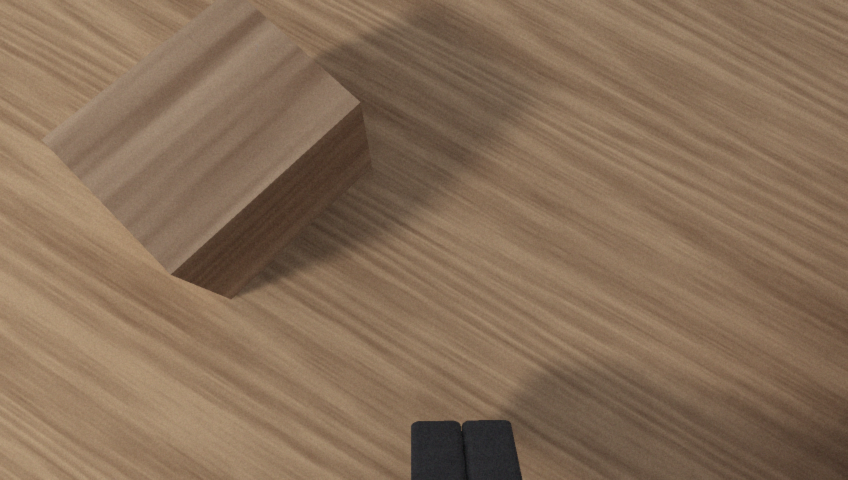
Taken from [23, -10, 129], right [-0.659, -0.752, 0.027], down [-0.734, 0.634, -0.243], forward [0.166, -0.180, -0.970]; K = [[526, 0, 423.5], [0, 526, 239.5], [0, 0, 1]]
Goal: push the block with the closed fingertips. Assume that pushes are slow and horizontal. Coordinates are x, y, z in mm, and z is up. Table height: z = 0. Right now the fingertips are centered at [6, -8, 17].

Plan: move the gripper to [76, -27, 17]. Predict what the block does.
It slides, and turns counterclockwise by about 25° (seen from above).

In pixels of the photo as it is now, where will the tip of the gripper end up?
[314, 141]

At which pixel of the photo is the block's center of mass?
[231, 154]

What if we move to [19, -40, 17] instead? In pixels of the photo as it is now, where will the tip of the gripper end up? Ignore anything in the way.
[530, 291]

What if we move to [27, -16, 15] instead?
[419, 335]

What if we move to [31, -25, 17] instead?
[439, 291]
